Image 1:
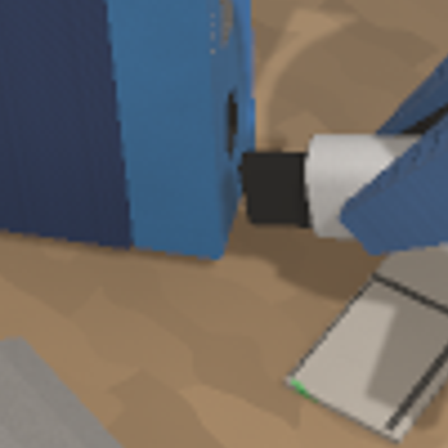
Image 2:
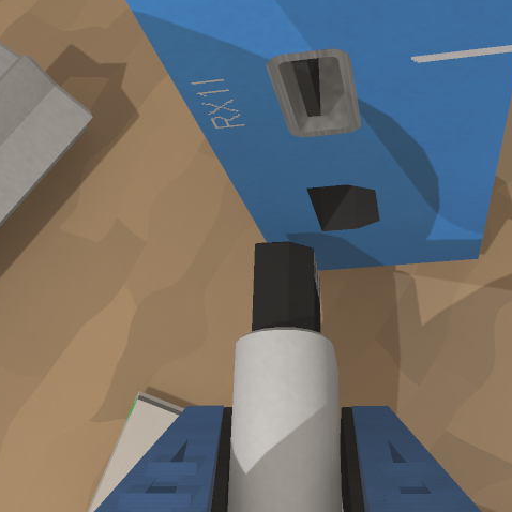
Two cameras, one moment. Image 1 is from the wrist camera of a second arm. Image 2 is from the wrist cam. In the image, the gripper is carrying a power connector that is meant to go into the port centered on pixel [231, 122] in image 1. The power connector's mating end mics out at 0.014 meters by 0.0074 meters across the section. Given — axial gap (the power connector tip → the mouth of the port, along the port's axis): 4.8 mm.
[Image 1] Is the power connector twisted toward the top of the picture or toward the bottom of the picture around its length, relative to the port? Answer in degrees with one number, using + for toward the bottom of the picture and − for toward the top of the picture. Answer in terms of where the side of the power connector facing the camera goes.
-3
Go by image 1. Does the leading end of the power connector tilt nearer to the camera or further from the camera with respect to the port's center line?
further
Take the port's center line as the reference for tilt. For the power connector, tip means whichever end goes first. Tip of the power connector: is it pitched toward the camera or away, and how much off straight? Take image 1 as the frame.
Away, 6°
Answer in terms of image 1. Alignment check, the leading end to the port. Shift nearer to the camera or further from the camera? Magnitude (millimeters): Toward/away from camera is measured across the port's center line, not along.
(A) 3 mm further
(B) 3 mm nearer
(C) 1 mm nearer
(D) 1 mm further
D
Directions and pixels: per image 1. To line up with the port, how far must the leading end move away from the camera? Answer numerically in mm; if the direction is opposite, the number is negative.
1
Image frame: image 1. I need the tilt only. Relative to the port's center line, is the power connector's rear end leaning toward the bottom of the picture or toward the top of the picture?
up
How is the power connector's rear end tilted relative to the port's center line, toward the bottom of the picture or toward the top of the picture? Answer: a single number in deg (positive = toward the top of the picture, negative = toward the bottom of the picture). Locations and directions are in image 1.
5
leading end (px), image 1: (247,183)
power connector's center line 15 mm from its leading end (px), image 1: (327,186)
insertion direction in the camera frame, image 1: [-0.97, -0.14, 0.19]
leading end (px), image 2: (289,265)
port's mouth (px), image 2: (346,208)
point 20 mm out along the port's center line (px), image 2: (355,364)
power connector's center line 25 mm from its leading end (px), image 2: (288,455)
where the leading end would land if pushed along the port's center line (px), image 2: (289,232)
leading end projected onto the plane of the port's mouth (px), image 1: (222,179)
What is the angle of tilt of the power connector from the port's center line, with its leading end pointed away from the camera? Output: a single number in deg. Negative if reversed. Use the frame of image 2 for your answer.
8
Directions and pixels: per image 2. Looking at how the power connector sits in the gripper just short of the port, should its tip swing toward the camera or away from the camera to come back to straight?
Its tip should swing 8° toward the camera.
